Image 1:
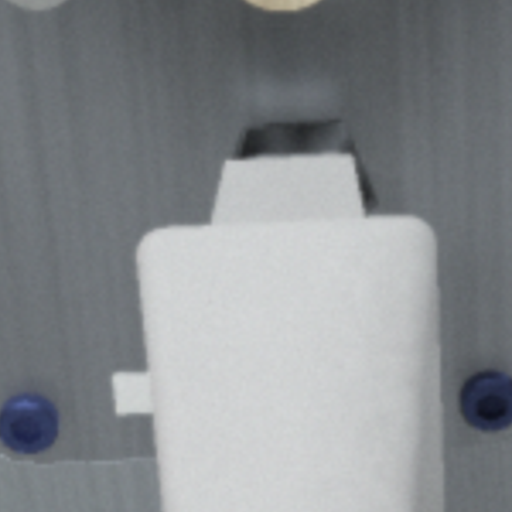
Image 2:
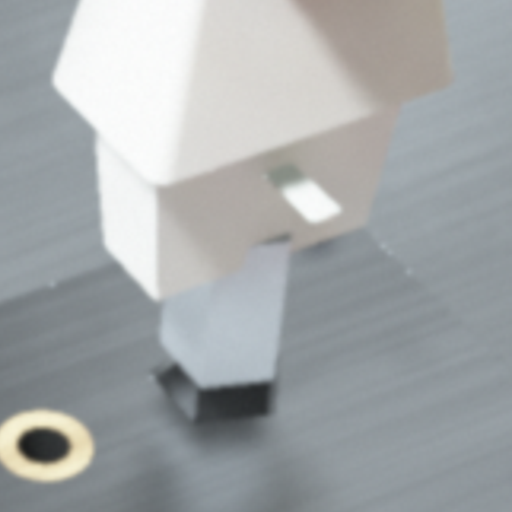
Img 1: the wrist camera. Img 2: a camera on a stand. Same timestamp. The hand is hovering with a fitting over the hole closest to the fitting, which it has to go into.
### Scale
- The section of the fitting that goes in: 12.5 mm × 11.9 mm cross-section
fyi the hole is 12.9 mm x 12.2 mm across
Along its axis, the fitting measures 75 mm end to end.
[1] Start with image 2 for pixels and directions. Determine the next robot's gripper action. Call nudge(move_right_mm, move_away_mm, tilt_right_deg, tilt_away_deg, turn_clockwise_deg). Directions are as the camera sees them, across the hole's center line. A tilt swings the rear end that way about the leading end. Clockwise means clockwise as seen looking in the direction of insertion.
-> nudge(0.0, 0.0, 0, 0, 0)
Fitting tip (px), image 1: (296, 207)
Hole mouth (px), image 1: (296, 185)
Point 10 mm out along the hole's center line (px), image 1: (297, 238)
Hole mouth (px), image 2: (219, 380)
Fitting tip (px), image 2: (222, 351)
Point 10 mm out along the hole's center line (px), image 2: (227, 309)
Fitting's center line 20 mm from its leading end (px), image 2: (238, 204)
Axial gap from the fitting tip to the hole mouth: 4.2 mm
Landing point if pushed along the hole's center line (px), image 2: (219, 380)
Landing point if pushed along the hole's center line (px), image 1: (296, 185)
